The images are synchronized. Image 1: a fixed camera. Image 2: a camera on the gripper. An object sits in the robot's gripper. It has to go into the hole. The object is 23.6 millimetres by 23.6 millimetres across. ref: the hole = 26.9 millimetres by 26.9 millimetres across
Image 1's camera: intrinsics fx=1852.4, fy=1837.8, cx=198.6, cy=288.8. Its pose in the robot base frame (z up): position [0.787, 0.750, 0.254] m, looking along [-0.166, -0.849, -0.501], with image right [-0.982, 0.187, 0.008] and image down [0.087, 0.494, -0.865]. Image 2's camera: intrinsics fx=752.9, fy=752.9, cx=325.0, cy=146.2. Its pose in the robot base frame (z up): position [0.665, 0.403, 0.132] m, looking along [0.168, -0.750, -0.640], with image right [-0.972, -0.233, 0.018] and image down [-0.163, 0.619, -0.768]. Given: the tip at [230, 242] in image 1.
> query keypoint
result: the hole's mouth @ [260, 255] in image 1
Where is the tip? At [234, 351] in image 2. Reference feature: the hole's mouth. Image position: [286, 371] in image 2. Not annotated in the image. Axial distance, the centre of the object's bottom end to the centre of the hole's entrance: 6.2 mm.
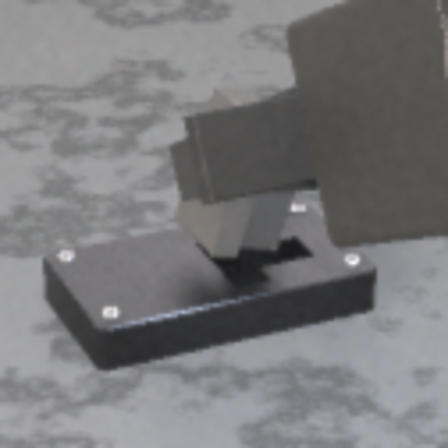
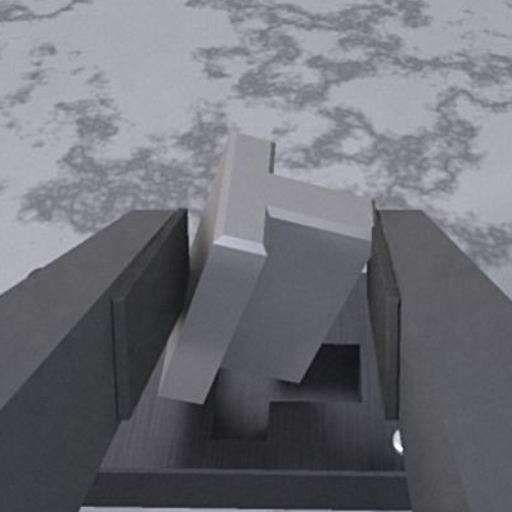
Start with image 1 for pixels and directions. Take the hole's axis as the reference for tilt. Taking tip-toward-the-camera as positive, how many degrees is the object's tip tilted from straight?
9 degrees

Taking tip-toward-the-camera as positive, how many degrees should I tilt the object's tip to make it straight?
-9 degrees

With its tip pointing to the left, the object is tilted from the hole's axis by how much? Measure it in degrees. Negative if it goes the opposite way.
16

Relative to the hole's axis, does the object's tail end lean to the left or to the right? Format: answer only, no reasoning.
right

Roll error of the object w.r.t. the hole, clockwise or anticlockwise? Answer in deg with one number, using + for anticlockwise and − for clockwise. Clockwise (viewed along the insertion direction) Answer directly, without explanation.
0

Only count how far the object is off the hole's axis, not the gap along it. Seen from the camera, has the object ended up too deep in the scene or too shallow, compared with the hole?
Too shallow

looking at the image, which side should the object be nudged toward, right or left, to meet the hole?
right

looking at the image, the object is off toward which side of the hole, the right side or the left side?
the left side

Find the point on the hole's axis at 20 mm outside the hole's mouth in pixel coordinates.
[262, 189]

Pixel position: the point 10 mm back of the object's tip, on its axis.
[241, 208]

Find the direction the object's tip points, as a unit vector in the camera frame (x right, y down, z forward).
[-0.29, 0.89, 0.36]

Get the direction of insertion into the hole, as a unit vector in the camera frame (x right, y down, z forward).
[-0.01, 0.87, 0.50]

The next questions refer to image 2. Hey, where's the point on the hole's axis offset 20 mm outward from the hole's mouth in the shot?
[285, 301]

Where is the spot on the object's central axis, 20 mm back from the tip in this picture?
[266, 280]

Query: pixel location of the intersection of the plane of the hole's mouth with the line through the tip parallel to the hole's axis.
[236, 371]

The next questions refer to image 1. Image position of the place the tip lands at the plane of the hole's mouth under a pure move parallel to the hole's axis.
[229, 262]

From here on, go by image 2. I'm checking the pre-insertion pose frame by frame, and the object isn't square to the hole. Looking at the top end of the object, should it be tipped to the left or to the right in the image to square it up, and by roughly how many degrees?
To the left, about 18°

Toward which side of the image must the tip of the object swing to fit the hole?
Right
